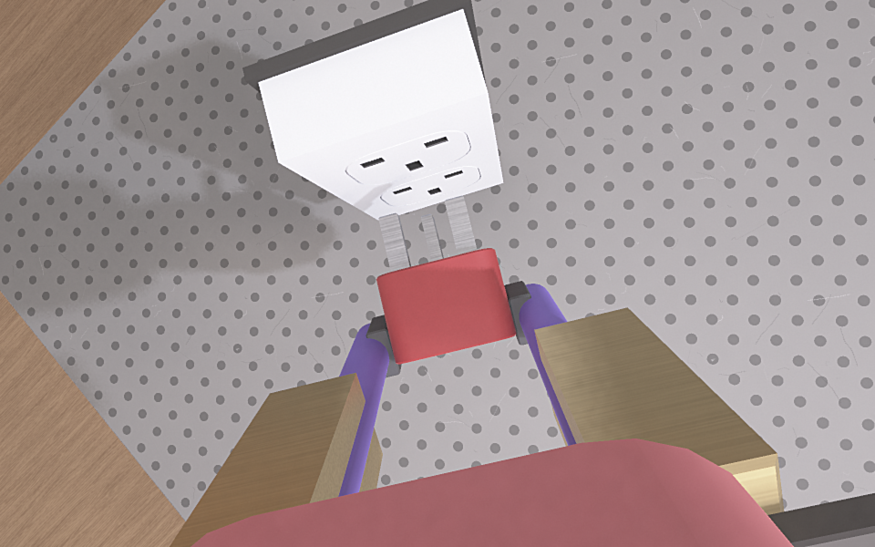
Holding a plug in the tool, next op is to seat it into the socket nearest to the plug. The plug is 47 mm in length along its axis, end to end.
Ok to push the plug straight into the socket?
Not yet. Turn the plug 3.7° counterclockwise, as seen from its back end. Then guide it straight in.

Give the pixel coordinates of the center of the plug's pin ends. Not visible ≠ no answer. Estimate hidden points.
x=424, y=212

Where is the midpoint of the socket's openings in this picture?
x=410, y=160

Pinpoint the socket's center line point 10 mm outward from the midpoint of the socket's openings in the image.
x=417, y=187

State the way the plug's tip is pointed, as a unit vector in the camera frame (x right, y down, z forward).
[-0.24, -0.97, 0.10]

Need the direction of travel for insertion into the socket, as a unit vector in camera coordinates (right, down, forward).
[-0.26, -0.96, 0.10]

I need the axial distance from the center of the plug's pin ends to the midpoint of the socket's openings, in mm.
19

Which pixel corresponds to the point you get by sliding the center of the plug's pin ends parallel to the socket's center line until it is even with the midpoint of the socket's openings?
x=410, y=160

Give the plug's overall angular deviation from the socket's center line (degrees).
1.7
